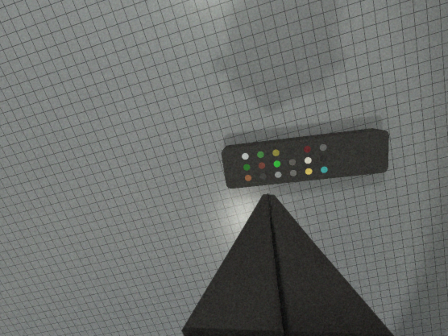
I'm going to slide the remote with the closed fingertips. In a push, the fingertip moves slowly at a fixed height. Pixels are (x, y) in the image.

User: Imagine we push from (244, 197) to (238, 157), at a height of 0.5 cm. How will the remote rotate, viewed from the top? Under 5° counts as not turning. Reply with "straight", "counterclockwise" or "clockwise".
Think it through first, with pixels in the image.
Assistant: In the image, it goes mostly up.
The center of mass is at (301, 158).
The push's line passes left of the center of mass.
Pushing up, left of the center of mass, turns it clockwise.
Answer: clockwise
